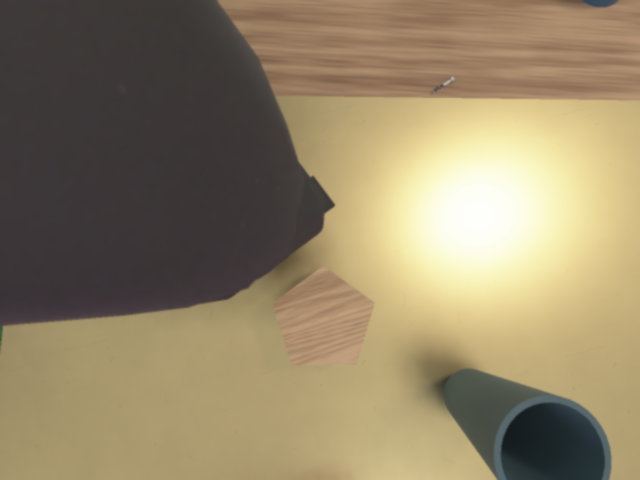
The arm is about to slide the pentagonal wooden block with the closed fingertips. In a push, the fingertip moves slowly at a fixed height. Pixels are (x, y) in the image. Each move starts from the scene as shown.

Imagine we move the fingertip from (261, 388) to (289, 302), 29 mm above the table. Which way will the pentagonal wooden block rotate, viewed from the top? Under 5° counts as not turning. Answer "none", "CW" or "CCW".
CW

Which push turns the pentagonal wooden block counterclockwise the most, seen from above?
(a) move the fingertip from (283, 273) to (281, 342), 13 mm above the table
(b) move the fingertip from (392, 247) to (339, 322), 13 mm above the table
(a)

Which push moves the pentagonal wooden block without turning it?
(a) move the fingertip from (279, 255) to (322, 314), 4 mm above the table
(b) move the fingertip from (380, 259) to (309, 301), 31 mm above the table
(a)

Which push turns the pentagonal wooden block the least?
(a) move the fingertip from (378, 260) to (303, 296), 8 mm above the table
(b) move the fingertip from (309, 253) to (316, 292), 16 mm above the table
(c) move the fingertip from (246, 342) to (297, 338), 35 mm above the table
(b)

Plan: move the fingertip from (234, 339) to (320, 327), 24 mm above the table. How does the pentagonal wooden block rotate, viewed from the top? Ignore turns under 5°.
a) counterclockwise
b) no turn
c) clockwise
a

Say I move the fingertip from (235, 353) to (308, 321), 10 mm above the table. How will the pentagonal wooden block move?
It slides along with almost no turn.
